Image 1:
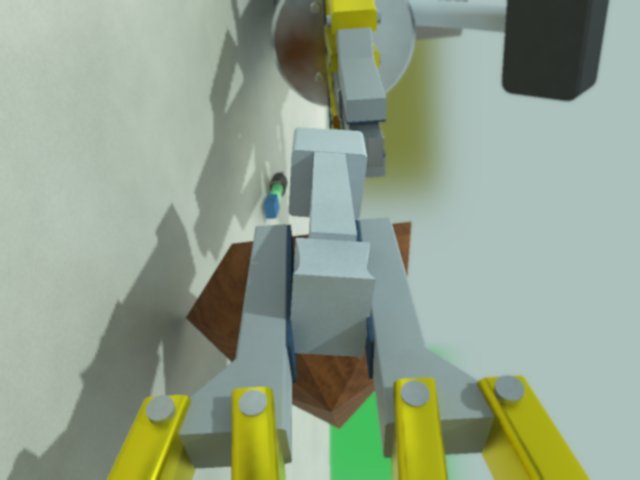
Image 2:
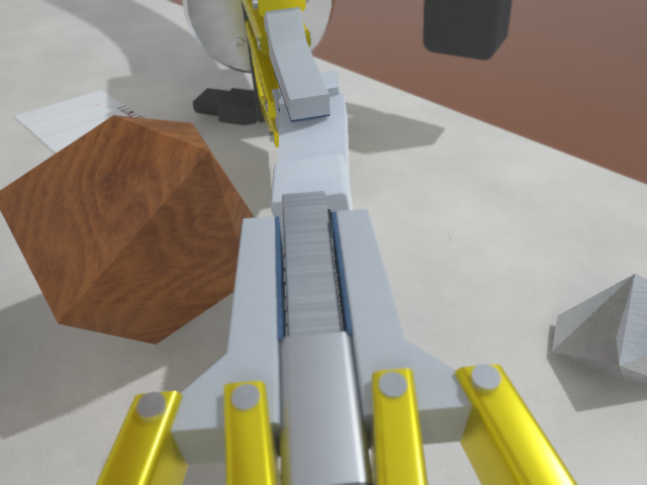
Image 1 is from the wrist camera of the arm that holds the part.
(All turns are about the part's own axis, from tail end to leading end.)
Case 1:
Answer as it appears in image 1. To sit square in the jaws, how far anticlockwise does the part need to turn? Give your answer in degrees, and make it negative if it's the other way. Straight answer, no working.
8
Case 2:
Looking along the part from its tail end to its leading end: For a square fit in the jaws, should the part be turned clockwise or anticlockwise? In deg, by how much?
8 degrees anticlockwise
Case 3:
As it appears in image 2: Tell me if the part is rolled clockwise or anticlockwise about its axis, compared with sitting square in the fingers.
anticlockwise
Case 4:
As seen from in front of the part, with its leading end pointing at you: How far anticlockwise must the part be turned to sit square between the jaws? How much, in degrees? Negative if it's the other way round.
-8
